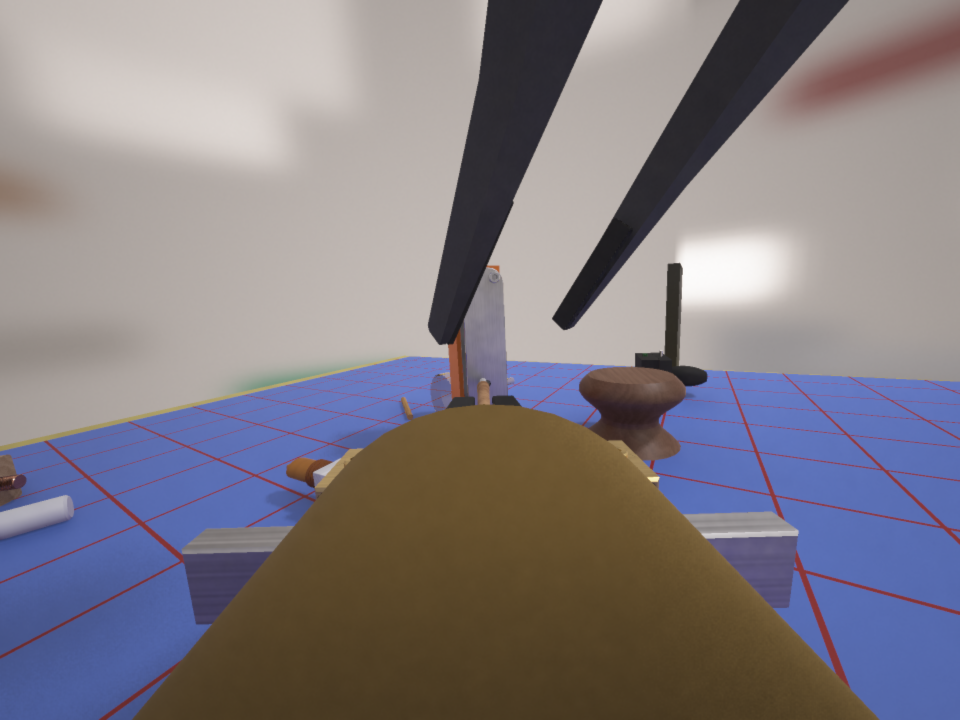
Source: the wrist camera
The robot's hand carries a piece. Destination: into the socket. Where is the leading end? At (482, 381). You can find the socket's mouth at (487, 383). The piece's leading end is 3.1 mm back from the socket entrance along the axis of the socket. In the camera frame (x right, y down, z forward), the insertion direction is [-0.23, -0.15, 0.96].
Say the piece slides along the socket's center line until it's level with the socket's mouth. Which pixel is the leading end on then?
(481, 380)
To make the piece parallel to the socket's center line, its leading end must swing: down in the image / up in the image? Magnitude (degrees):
0 deg
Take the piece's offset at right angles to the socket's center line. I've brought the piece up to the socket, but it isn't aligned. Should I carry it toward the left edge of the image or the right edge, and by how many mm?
The right edge, 3.2 mm
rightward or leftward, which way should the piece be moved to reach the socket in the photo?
rightward
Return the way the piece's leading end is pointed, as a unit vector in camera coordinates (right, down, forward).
[0.00, -0.16, 0.99]
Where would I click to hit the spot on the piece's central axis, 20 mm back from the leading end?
(483, 390)
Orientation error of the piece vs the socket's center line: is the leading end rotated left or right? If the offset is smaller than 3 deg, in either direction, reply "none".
Right
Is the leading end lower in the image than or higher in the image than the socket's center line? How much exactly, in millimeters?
2.2 mm higher
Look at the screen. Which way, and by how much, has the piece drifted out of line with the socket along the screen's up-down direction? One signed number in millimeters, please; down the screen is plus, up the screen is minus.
-2.2 mm
